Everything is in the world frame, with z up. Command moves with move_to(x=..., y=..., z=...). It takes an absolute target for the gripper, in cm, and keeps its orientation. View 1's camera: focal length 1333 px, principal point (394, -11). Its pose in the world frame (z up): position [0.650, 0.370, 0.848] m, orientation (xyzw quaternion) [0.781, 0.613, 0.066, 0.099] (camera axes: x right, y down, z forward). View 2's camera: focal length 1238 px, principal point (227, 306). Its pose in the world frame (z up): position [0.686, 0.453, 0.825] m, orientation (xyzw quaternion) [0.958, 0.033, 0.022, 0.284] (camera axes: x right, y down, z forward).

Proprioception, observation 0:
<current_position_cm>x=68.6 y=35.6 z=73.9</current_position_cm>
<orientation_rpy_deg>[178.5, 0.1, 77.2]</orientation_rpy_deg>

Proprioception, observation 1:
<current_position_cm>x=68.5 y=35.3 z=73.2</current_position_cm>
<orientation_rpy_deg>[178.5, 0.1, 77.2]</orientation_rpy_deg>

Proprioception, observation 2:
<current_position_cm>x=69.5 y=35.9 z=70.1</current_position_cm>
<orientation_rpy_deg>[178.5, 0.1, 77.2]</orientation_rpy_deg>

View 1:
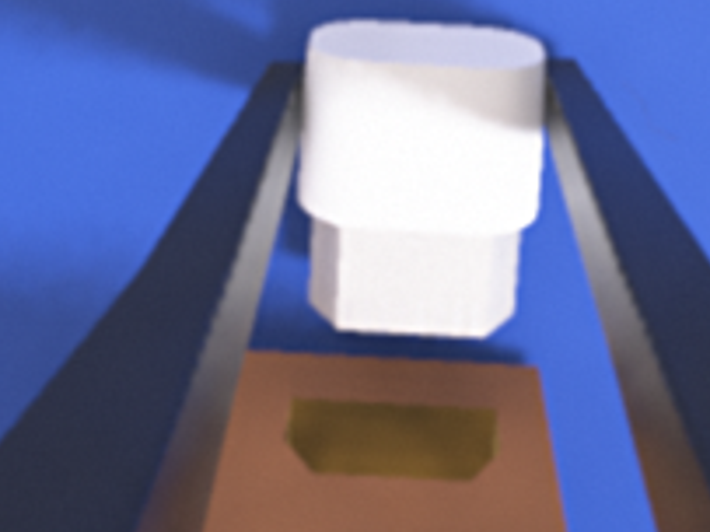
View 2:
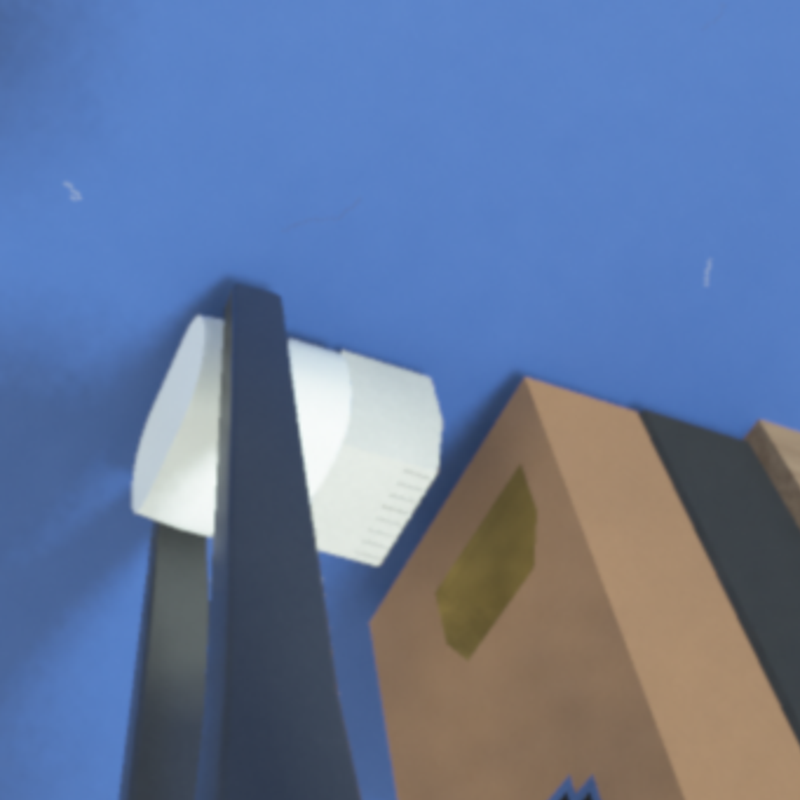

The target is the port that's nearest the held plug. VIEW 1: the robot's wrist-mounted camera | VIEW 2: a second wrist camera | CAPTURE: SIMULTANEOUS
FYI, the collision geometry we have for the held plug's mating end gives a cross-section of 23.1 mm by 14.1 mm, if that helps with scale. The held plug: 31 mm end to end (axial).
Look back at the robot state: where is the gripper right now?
x=69.5 y=35.9 z=70.1
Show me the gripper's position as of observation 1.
x=68.5 y=35.3 z=73.2
